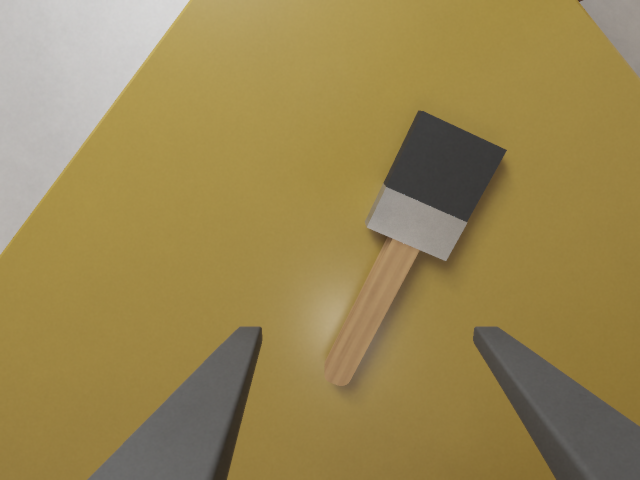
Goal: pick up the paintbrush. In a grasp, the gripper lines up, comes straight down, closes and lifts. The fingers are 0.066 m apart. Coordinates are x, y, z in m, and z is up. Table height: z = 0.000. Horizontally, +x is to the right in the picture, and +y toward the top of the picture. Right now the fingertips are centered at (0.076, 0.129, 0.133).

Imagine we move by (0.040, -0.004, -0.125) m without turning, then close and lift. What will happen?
It's held firmly, and lifts cleanly.
